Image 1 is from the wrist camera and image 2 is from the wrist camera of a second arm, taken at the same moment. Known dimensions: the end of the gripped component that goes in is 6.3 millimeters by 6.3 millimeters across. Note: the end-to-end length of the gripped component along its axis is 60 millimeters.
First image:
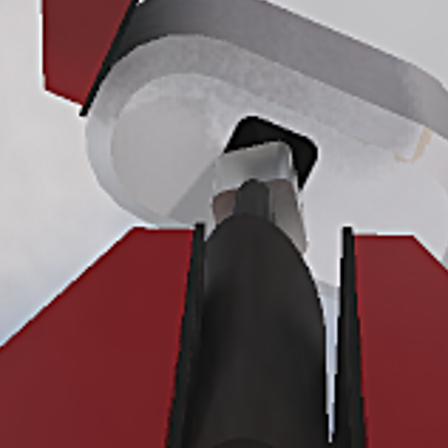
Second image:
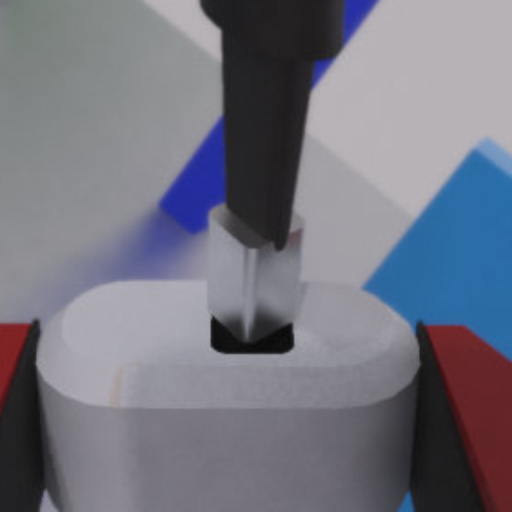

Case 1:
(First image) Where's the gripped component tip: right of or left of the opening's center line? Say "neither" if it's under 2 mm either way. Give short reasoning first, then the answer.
Tip at (258,183), opening at (265,164)
Gap along the axis ≈ 0.7 mm
Pushed straight in, it lands at (259,179)
Its miss has a component of 5.5 px left
Scale that way ≈ 12.21 px/mm
Offset = 5.5 / 12.21 = 0.5 mm
Answer: neither
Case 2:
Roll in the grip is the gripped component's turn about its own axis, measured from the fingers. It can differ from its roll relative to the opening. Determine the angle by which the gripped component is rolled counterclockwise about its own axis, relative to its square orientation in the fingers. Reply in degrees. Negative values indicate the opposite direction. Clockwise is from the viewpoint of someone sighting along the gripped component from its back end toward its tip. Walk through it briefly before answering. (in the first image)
Across its tip, its midline runs from (220,192) to (296,174)
Square in the fingers, that would run from (219,182) to (297,184)
So it's rolled about 15° counterclockwise
Answer: 15
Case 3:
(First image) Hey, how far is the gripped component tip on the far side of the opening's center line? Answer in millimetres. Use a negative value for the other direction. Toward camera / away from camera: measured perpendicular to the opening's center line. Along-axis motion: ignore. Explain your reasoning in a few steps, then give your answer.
The first image: tip at (258,183), opening at (265,164)
The second image: tip at (251,312), opening at (252,328)
Let g be the gap along the axis, d the offset away from the first image's camera, and s the offset to the right in the first image
s ≈ -0.5 mm
In the first image it looks 1.5 mm out along the axis: 0.43 g + 0.9 d = 1.5
In the second image it looks 1.4 mm out along the axis: 0.82 g + 0.53 d - 0.21 s = 1.4
Solving: g = 0.7 mm, d = 1.3 mm
Answer: 1.3
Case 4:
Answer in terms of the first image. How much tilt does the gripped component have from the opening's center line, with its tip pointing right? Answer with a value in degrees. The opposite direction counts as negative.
-2
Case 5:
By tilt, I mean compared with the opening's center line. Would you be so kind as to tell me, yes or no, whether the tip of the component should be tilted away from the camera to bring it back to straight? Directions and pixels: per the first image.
No
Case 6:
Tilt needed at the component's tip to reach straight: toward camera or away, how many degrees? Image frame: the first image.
Toward, 9°
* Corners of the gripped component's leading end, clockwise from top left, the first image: (211,155), (287,137), (305,210), (230,228)
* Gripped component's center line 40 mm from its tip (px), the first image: (263,392)
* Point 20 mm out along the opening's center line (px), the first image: (257,289)
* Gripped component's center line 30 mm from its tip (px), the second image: (269,8)
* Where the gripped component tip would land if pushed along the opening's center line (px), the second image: (251,319)
